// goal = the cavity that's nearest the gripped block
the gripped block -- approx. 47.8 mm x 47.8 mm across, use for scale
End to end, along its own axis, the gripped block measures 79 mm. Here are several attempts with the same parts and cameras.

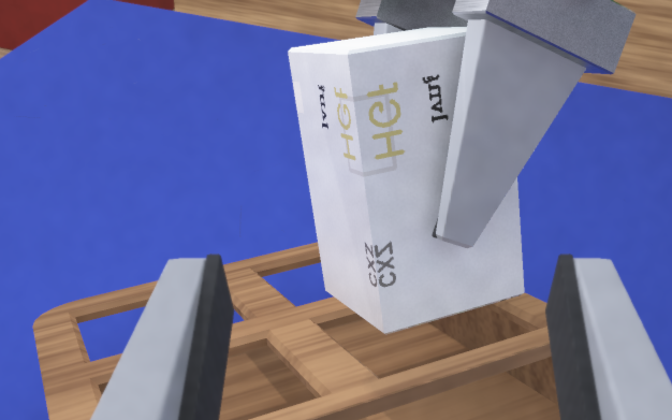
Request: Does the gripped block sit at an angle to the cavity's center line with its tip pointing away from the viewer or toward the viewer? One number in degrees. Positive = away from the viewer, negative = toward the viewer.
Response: 0.0
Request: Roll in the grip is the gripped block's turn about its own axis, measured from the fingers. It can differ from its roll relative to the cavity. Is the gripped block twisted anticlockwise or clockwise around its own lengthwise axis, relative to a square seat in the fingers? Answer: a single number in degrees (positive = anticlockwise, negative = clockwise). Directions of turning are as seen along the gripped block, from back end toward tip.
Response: 0.0
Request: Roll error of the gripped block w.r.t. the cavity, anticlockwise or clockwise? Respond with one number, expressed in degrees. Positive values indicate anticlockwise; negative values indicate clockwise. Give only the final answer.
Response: 0.0
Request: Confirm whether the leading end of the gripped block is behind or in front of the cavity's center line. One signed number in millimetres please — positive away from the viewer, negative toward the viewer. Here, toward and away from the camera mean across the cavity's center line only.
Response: 0.0
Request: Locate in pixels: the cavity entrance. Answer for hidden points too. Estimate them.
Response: [423, 321]

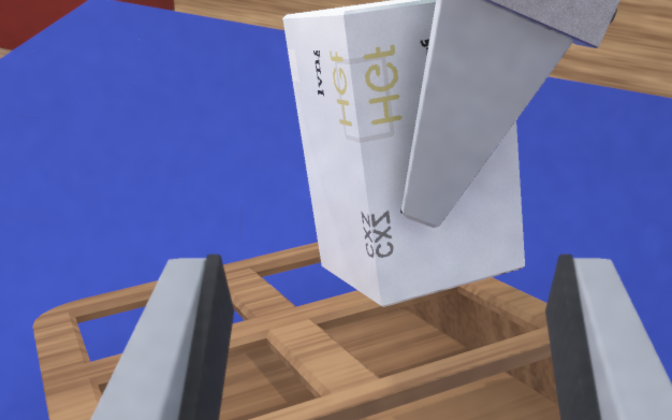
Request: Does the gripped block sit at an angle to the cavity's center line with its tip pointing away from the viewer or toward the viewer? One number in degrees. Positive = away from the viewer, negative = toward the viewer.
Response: 0.0
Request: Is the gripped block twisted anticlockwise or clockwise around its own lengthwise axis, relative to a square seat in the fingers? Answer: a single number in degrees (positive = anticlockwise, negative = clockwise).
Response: 20.2
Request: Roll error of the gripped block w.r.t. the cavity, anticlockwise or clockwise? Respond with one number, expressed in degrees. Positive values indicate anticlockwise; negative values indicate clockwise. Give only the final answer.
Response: 0.0
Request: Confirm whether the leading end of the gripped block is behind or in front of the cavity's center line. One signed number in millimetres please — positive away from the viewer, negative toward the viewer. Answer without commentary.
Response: -2.5
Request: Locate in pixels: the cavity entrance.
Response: [423, 321]

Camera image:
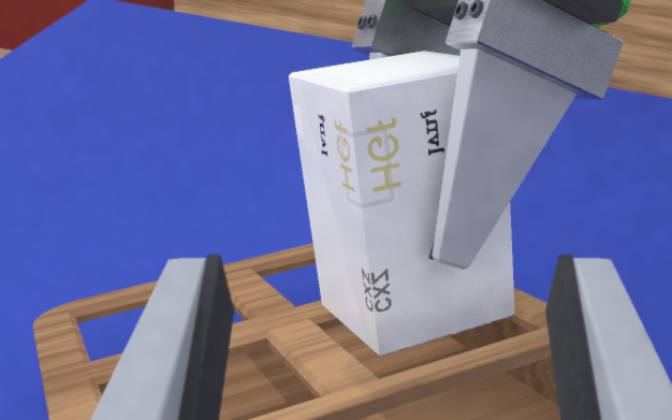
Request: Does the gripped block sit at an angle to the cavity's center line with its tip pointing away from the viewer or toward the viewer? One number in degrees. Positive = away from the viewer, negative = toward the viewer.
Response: 2.6
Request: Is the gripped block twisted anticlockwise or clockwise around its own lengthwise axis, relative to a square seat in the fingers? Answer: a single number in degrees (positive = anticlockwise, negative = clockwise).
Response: 0.0
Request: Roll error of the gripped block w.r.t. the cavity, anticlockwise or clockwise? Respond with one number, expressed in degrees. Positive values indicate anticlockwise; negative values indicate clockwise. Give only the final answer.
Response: 0.0
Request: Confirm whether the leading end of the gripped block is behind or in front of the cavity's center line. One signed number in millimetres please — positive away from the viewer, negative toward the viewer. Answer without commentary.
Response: 6.2
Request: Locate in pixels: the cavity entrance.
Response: [423, 321]
